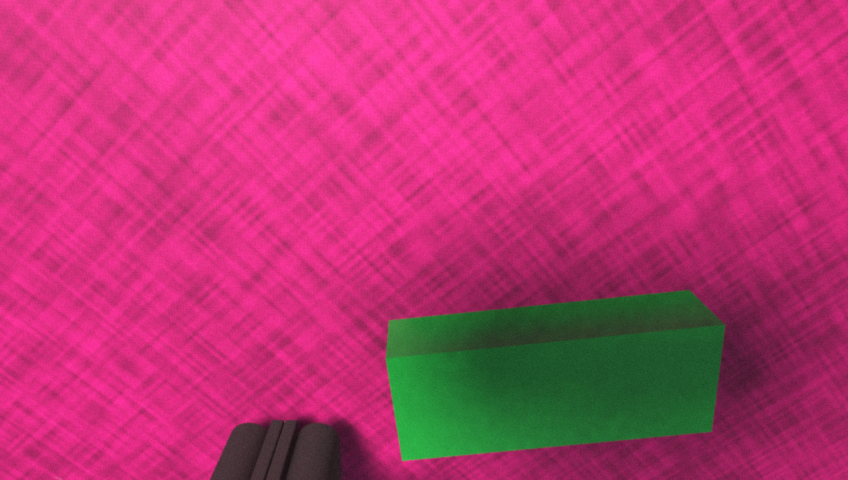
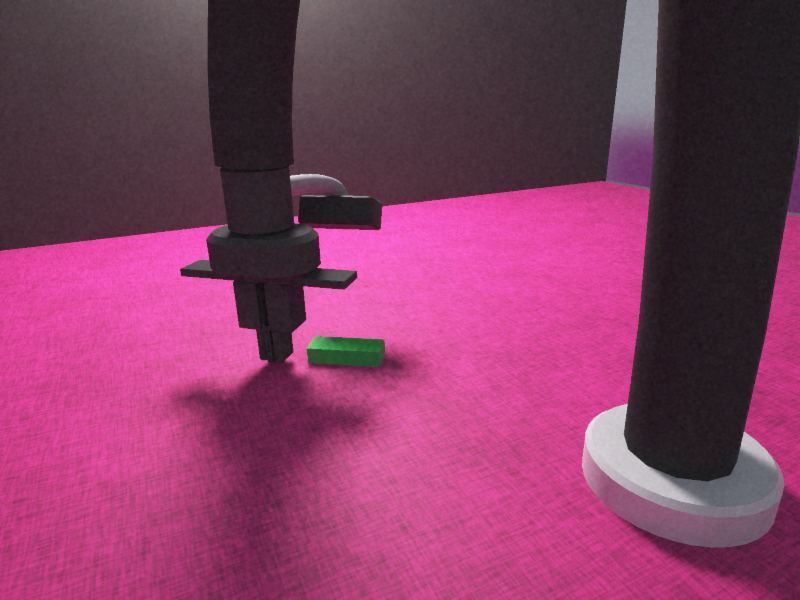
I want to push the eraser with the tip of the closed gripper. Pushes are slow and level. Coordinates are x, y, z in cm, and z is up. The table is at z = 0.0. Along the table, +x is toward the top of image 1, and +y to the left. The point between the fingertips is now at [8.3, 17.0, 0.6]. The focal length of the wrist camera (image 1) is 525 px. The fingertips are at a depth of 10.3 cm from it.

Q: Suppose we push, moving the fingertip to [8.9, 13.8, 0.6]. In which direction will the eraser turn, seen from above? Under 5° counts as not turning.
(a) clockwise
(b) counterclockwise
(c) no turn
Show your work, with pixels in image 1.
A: The push goes from [289, 459] to [452, 431].
In image 1, it goes mostly right.
The center of mass is at [546, 374].
The push's line passes below the center of mass.
Pushing right, below the center of mass, turns it counterclockwise.
Answer: b

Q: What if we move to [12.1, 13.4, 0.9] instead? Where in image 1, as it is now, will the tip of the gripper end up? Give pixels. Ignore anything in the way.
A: [478, 292]

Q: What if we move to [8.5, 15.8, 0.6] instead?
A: [346, 450]
